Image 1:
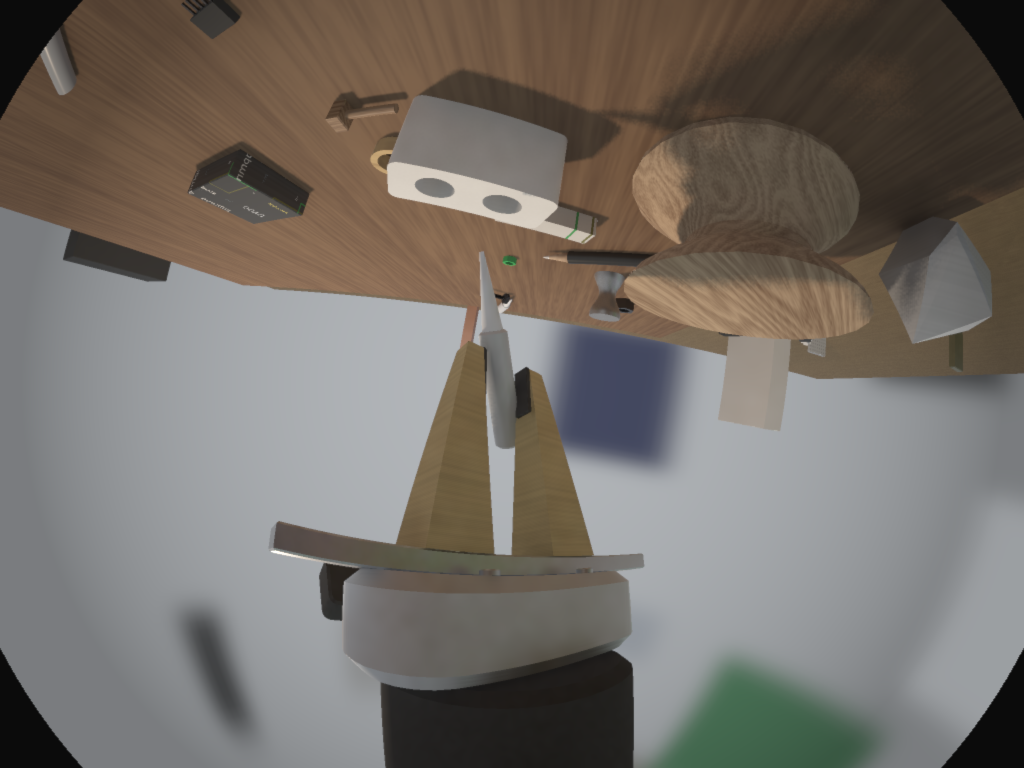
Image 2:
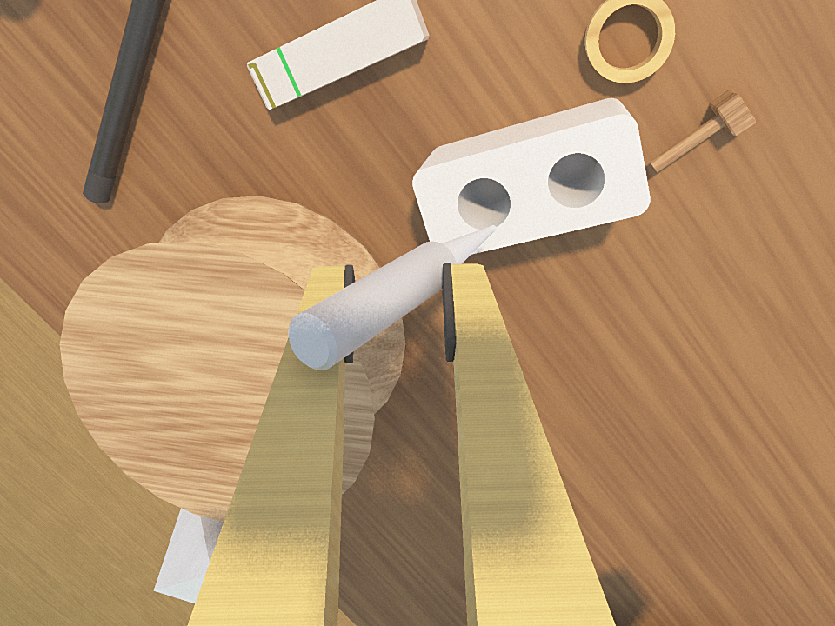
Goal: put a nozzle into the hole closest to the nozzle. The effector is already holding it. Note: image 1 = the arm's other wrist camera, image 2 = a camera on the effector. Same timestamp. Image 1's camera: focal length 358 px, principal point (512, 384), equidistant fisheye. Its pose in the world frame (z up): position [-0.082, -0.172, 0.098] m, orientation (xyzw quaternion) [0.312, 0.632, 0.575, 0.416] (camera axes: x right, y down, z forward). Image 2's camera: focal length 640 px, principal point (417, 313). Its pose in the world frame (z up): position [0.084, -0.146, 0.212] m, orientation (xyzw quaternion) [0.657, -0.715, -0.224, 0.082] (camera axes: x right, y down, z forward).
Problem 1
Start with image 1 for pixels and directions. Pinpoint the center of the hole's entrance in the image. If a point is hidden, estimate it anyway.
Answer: (502, 204)

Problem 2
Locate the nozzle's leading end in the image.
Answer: (481, 251)

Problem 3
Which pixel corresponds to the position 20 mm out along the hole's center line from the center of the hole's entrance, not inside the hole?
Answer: (492, 251)

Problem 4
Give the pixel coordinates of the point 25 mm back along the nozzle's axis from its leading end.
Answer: (491, 320)

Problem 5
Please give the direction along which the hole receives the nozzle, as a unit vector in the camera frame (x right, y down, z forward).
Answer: [0.17, -0.99, -0.01]

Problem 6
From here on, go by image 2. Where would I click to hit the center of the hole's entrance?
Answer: (483, 204)

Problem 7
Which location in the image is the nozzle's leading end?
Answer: (493, 228)

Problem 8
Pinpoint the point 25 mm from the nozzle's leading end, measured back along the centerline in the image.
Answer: (446, 257)

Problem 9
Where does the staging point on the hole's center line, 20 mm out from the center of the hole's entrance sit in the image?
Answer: (477, 225)

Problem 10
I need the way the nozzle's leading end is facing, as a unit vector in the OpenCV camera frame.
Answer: [0.52, -0.37, 0.77]

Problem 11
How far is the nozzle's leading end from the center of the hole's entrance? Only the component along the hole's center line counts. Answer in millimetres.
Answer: 21.5 mm

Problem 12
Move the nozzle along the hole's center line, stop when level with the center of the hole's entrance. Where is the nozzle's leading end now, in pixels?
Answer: (498, 204)

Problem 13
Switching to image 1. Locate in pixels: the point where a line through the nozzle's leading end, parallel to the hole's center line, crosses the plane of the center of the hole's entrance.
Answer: (492, 200)

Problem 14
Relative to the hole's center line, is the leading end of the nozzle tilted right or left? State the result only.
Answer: left

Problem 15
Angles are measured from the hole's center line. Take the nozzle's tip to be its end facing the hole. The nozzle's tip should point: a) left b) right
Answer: b

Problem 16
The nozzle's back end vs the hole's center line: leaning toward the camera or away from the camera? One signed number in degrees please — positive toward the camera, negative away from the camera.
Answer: -10

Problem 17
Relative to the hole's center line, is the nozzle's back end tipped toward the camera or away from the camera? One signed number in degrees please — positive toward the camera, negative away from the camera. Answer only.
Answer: -10
